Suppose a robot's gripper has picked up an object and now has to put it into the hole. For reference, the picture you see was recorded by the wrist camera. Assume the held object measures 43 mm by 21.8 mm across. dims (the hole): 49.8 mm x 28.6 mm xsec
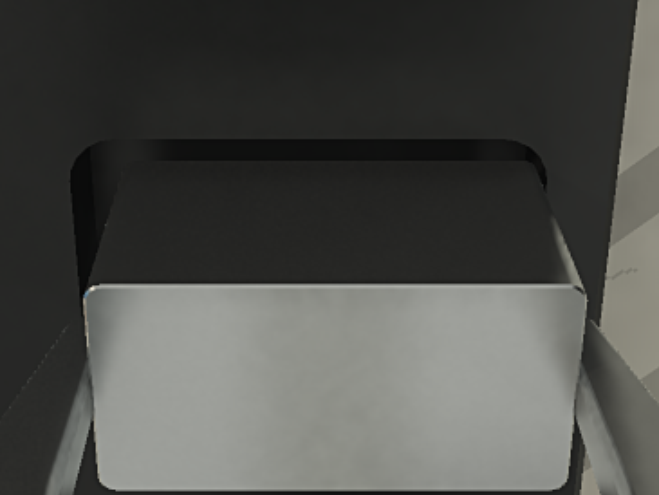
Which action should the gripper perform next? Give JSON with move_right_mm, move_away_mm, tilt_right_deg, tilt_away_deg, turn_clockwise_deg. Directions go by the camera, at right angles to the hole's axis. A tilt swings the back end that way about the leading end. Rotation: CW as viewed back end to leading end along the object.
{"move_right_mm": -2.2, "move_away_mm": 1.1, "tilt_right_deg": 0, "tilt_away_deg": 0, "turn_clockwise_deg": 0}
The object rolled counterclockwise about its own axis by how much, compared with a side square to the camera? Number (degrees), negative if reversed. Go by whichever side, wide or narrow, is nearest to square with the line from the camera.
-2
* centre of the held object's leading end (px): (328, 252)
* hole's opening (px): (308, 261)
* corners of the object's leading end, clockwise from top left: (121, 159), (537, 159), (522, 338), (133, 338)
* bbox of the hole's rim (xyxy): [66, 139, 550, 372]
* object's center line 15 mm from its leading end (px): (331, 327)
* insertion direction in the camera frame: [0.00, -0.42, 0.91]
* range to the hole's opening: 13.4 cm
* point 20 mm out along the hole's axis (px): (309, 367)
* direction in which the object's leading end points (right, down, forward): [0.00, -0.42, 0.91]
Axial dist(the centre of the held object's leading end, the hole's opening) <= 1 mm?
yes
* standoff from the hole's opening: 0.000 m
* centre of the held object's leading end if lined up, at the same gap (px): (308, 261)
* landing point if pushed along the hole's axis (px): (328, 251)
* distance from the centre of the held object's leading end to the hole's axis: 0.002 m
